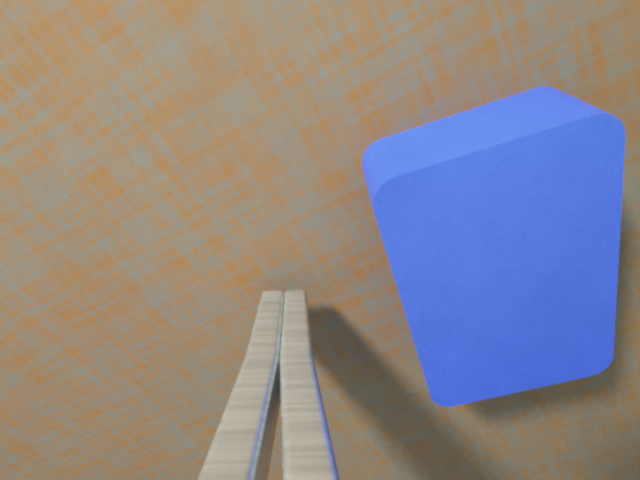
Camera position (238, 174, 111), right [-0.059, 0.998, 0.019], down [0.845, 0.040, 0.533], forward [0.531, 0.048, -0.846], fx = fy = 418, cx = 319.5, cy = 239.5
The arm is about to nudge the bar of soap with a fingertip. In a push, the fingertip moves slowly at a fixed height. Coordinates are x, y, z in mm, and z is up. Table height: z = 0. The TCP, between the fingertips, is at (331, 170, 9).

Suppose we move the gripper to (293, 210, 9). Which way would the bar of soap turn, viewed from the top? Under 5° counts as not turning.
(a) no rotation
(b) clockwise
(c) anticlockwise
b

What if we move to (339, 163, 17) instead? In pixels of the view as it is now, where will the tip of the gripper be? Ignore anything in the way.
(259, 347)

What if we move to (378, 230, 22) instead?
(446, 439)
